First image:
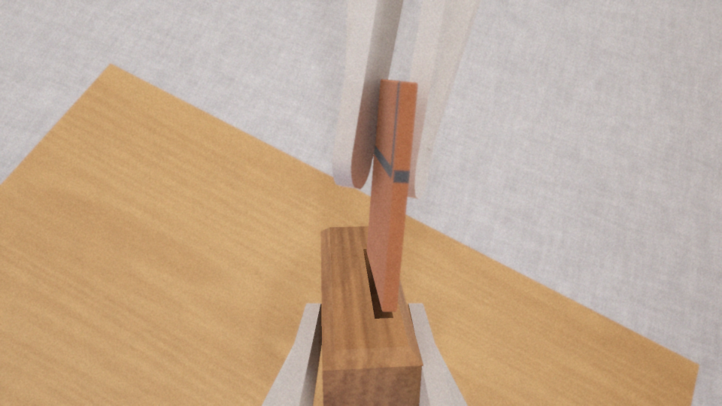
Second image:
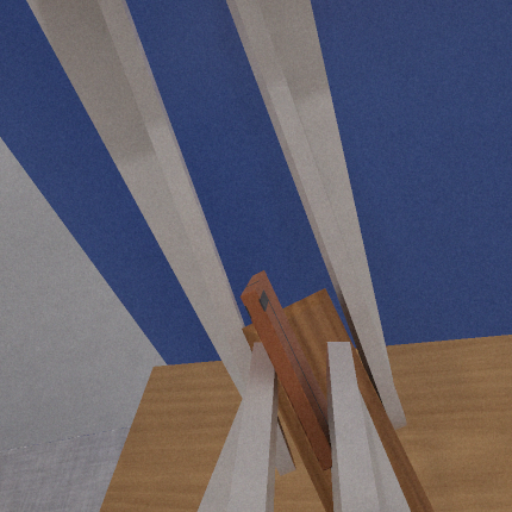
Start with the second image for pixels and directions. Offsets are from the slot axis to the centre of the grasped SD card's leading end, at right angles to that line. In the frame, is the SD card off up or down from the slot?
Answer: up
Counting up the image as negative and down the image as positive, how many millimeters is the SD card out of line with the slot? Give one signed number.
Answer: -16 mm
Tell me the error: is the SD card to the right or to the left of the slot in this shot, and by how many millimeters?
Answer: To the left, 6 millimeters
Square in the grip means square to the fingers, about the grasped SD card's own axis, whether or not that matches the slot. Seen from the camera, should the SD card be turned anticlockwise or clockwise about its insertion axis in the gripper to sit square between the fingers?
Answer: Clockwise
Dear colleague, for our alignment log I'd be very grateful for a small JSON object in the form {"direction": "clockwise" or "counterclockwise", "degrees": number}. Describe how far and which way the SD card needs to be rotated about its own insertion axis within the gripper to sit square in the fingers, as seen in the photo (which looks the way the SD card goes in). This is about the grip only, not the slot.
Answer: {"direction": "clockwise", "degrees": 25}
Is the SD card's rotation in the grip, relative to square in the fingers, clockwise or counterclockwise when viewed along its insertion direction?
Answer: Counterclockwise
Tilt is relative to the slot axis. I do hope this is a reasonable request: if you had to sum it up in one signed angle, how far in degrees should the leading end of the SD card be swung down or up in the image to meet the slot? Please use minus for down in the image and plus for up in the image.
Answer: -11°
